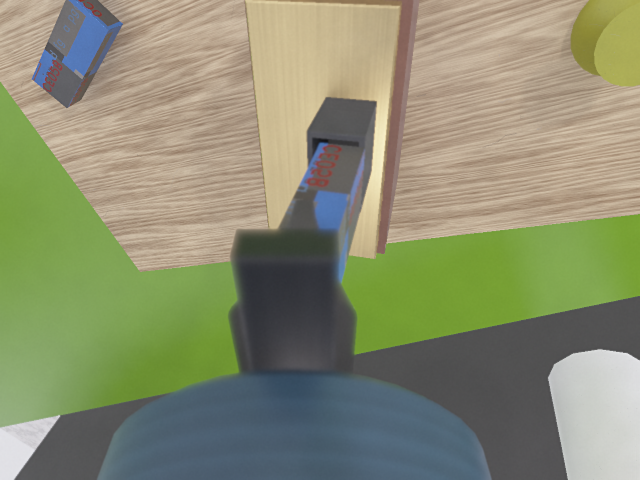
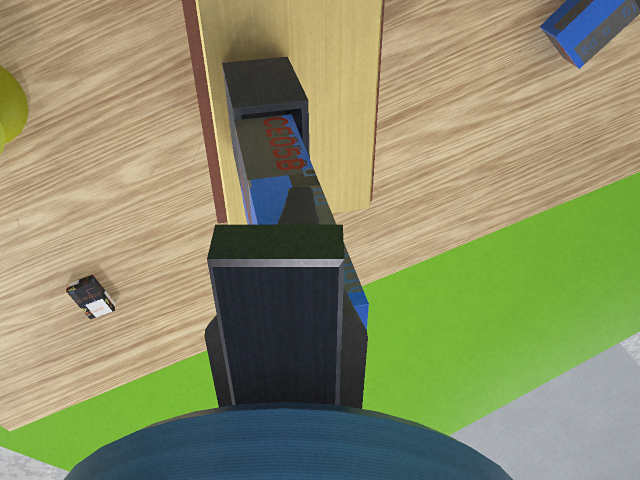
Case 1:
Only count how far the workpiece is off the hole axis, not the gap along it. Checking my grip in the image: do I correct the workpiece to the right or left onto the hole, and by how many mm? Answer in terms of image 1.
Left, 2.8 mm

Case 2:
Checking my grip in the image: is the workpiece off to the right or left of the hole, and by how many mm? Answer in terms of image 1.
Right, 2.8 mm

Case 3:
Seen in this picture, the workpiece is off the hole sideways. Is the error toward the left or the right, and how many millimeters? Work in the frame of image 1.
Toward the right, 2.8 mm
